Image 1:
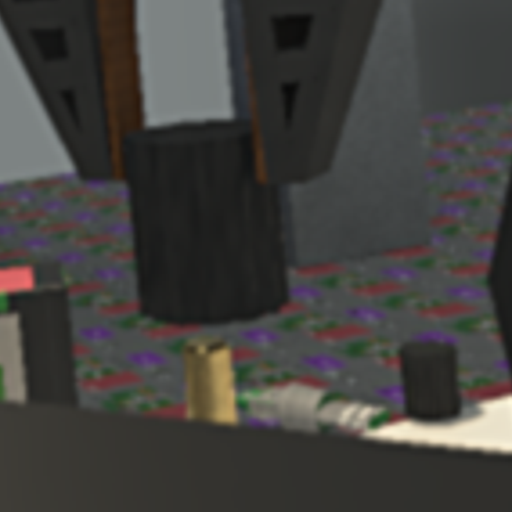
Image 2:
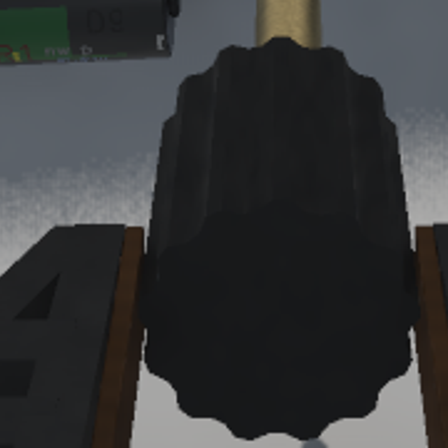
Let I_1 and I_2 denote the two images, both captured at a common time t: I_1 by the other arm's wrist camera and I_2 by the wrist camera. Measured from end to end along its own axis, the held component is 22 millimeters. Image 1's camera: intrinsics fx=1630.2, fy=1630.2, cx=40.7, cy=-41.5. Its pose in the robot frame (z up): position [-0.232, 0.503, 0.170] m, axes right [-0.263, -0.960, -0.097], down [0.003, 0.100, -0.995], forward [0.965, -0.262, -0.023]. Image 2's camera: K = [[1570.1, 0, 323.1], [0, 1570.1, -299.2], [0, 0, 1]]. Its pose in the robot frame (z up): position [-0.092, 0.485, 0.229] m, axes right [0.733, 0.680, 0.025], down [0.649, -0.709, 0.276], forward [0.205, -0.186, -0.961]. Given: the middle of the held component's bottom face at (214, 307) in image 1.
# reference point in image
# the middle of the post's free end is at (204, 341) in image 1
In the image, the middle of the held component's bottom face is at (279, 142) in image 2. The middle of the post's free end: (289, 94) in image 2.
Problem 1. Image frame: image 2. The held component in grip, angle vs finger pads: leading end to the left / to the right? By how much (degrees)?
0°
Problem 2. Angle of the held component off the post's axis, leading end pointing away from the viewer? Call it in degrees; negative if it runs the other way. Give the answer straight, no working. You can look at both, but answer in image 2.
0
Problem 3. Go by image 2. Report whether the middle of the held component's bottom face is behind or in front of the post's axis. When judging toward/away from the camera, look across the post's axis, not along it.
behind
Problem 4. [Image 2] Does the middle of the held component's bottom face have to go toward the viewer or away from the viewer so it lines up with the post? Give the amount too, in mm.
toward, 2.0 mm
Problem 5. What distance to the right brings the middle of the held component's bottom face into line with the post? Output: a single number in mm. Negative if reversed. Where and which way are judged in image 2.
0.8
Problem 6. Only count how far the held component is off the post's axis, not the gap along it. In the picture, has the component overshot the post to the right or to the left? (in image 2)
It has overshot to the left.
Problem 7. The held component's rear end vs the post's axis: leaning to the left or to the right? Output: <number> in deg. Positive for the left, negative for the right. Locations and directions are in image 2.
0
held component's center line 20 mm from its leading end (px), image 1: (198, 142)
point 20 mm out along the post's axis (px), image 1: (189, 176)
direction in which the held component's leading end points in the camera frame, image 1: [0.10, 0.99, 0.03]
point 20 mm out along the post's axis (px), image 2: (290, 249)
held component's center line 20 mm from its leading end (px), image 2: (279, 309)
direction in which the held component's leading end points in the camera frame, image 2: [-0.03, -0.27, 0.96]
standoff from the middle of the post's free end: 3.7 mm
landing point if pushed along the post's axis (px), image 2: (279, 116)
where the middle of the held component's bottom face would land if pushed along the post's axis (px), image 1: (217, 337)
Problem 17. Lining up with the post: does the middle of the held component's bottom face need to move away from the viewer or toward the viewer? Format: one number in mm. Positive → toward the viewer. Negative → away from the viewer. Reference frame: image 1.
1.4
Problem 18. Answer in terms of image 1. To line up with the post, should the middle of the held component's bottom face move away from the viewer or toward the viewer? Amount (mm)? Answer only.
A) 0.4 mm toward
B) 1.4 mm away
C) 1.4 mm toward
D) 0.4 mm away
C
